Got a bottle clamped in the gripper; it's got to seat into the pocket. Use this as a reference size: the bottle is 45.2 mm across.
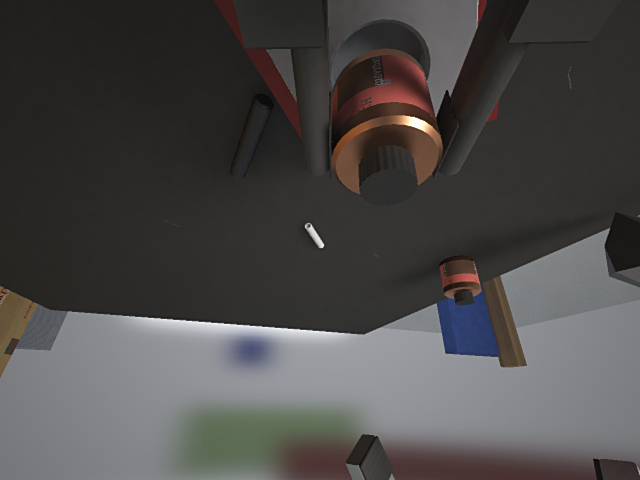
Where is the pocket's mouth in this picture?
(377, 78)
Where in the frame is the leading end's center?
(377, 95)
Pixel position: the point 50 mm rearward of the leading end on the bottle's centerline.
(386, 173)
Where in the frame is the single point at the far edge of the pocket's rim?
(381, 117)
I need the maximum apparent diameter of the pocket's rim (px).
101 px
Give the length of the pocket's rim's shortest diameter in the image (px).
87 px
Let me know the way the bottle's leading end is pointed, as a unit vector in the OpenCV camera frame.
[0.02, -0.88, 0.48]
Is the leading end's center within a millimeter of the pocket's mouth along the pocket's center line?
no
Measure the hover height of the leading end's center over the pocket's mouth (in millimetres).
10.9 mm
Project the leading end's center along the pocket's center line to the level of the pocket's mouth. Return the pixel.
(376, 82)
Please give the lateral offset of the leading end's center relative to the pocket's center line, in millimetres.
2.0 mm
